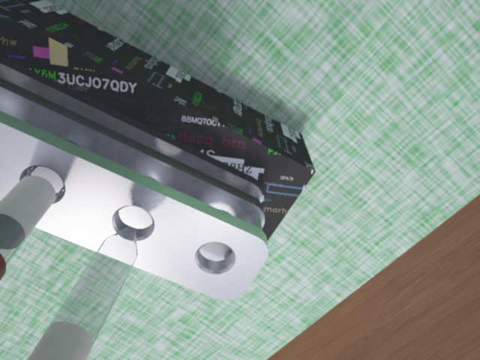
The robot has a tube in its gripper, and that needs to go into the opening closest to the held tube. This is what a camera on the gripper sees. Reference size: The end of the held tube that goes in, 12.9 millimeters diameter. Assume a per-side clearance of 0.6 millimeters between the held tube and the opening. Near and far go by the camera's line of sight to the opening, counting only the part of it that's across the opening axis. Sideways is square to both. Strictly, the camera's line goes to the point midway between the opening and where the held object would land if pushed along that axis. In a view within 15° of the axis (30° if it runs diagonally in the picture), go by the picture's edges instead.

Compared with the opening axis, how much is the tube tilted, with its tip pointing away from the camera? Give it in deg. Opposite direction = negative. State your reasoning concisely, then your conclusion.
Tip at [131, 230]
50 mm back along its center line: [66, 344]
If it were straight, that would be at [88, 338]
The difference has a component of 12.8 px further from the camera
At about 2.63 px/mm, that's 12.8 / 2.63 = 4.9 mm
Its rear end leans asin(4.9 / 50) = 6° that way, so its tip points nearer to the camera
So: -6
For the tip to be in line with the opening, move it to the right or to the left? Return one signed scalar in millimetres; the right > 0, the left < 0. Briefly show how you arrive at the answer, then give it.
Tip at [131, 230], opening at [133, 223]
Gap along the axis ≈ 4.1 mm
Pushed straight in, it lands at [133, 223]
Its miss has a component of 0.5 px to the right
Scale that way ≈ 2.71 px/mm
Offset = 0.5 / 2.71 = 0.2 mm
So: -0.2
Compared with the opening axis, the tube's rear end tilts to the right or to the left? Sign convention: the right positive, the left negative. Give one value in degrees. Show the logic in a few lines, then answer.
Tip at [131, 230]
50 mm back along its center line: [66, 344]
If it were straight, that would be at [88, 338]
The difference has a component of 18.7 px to the left
At about 3.9 px/mm, that's 18.7 / 3.9 = 4.8 mm
Its rear end leans asin(4.8 / 50) = 6° that way, so its tip points to the right
So: -6
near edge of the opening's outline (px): [139, 209]
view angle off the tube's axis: 43 deg
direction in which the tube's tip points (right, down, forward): [0.12, -0.50, 0.86]
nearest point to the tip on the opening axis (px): [130, 229]
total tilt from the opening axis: 8 deg
